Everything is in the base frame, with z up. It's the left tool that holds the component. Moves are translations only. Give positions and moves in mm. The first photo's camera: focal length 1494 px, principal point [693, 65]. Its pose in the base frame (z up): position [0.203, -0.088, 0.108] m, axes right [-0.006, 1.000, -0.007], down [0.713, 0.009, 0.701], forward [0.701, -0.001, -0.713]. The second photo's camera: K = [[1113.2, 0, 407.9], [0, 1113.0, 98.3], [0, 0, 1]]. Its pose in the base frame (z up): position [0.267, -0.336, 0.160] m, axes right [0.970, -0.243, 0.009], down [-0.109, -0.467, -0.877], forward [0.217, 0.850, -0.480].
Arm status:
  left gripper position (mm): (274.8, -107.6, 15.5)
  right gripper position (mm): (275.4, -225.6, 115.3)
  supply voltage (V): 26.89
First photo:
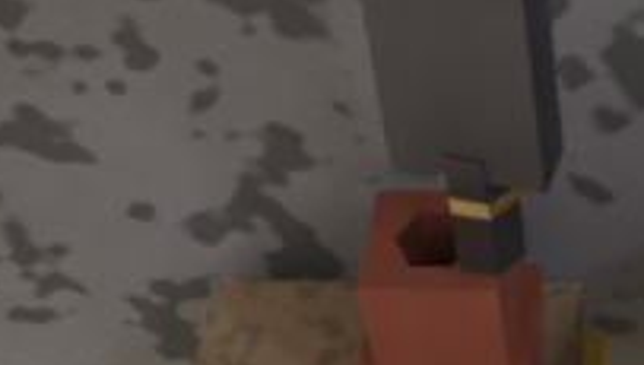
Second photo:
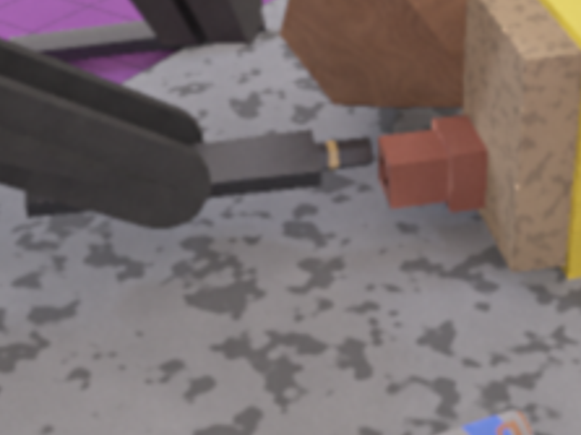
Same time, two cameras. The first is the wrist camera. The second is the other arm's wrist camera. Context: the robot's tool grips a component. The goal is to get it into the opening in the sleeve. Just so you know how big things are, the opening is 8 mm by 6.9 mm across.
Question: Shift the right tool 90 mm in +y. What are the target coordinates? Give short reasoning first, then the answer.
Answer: Now at (275.4, -225.6, 115.3)
Move by (0.0, 90.0, 0.0)
x: 275.4 + 0.0 = 275.4
y: -225.6 + 90.0 = -135.6
z: 115.3 + 0.0 = 115.3
Answer: (275.4, -135.6, 115.3)
